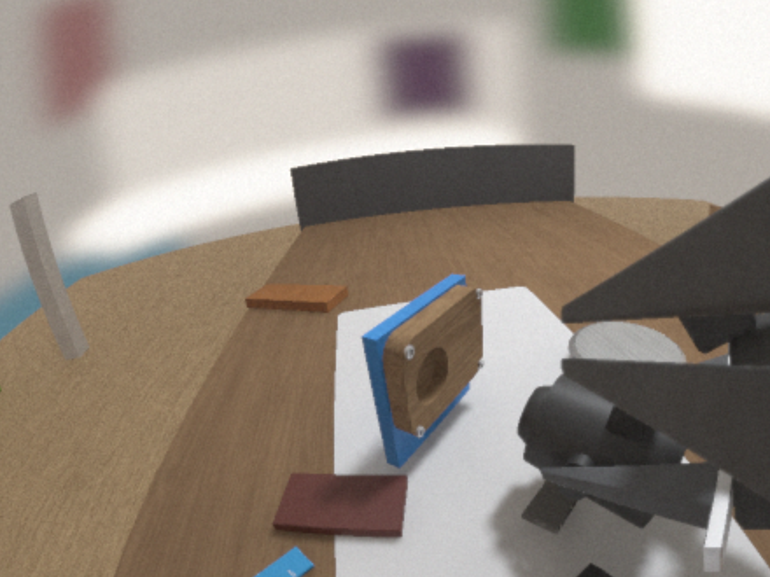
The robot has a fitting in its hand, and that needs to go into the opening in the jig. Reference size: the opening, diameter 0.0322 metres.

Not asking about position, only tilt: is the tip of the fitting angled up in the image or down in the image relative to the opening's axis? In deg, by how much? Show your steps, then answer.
Tip at (529,410)
50 mm back along its center line: (621,451)
If it were straight, that would be at (626,438)
The difference has a component of 14.0 px down in the image
At about 2.14 px/mm, that's 14.0 / 2.14 = 6.5 mm
Its back end leans asin(6.5 / 50) = 7° that way, so its tip points up in the image
=> 7° up

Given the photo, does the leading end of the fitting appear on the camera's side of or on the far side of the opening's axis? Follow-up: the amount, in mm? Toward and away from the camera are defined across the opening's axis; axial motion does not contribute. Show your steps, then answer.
Tip at (529,410), opening at (433,376)
Gap along the axis ≈ 54.4 mm
Pushed straight in, it lands at (436,383)
Its miss has a component of 5.4 px away from the camera
Scale that way ≈ 0.86 px/mm
Offset = 5.4 / 0.86 = 6.3 mm
=> 6.3 mm to the far side
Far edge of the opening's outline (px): (445,380)
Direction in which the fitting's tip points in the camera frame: [-0.80, -0.35, 0.49]
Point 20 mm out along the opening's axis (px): (466,385)
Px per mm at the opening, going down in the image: 1.9
